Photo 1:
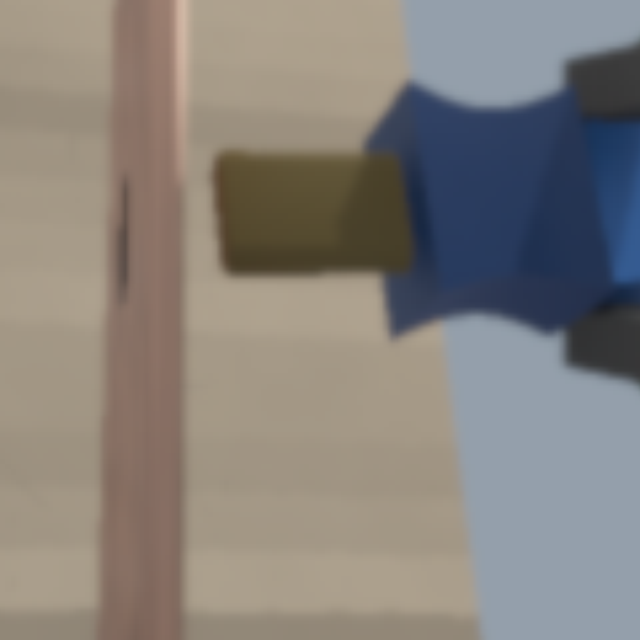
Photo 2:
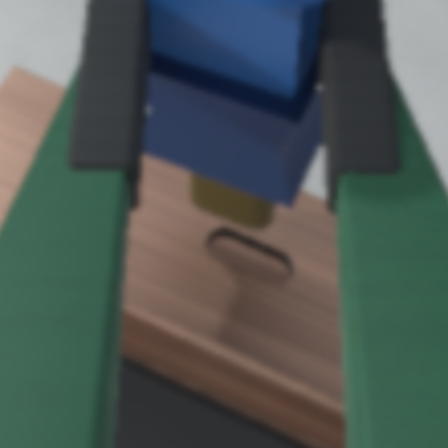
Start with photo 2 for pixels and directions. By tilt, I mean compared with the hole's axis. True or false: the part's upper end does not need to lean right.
false
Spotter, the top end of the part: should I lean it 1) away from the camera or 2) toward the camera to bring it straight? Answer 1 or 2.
2
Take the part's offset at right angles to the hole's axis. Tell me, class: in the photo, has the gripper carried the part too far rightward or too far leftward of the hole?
It has carried it too far leftward.
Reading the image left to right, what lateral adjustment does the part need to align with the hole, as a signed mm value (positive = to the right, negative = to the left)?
+3 mm
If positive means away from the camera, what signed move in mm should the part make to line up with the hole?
-3 mm
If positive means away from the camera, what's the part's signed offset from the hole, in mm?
+3 mm
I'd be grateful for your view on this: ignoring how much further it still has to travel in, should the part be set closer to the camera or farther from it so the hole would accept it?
closer
